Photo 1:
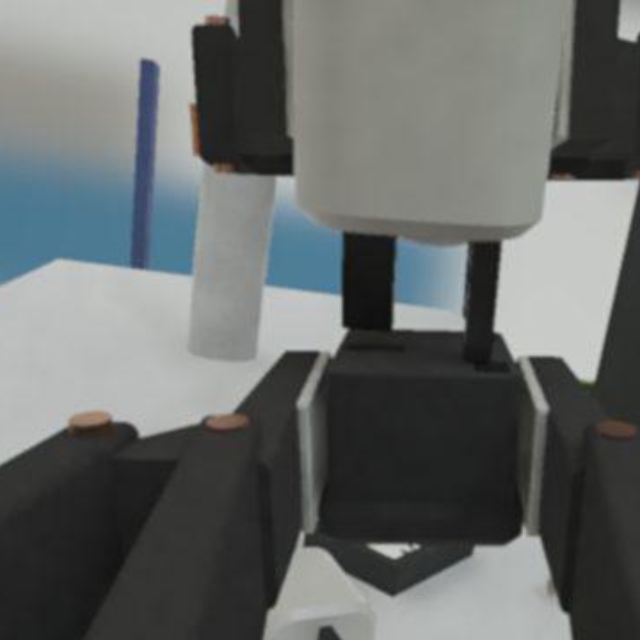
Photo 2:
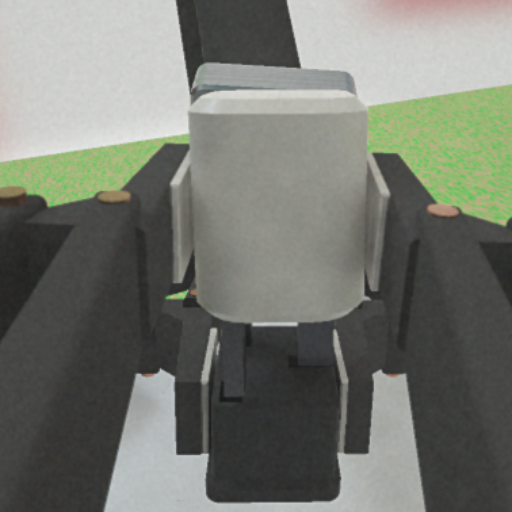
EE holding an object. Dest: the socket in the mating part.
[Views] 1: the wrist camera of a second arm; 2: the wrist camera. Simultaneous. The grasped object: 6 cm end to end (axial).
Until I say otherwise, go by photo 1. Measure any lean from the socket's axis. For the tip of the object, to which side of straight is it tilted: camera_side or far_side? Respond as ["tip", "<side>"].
["tip", "far_side"]
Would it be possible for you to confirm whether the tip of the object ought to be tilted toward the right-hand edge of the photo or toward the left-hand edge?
It ought to be tilted toward the right-hand edge.
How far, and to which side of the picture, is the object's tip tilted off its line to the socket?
2° to the left
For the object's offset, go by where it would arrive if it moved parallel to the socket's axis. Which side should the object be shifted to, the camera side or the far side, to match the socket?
The camera side, 3.7 mm.
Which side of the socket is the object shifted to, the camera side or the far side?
The far side, 3.7 mm.
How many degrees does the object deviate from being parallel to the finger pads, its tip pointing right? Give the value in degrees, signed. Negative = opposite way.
-3
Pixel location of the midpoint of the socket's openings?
(424, 348)
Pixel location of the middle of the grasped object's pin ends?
(415, 331)
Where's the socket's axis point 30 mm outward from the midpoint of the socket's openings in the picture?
(428, 142)
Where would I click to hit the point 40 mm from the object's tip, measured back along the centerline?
(430, 51)
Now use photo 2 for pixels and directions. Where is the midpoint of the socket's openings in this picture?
(275, 361)
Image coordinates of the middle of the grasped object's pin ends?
(282, 363)
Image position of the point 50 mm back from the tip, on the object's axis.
(279, 142)
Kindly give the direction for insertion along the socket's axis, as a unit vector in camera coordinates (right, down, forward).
[-0.04, 0.94, 0.33]
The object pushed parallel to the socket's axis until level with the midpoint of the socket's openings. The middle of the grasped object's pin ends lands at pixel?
(281, 371)
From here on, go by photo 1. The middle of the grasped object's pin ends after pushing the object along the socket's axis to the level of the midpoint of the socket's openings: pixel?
(415, 343)
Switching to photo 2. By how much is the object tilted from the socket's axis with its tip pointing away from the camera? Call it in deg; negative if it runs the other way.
-6
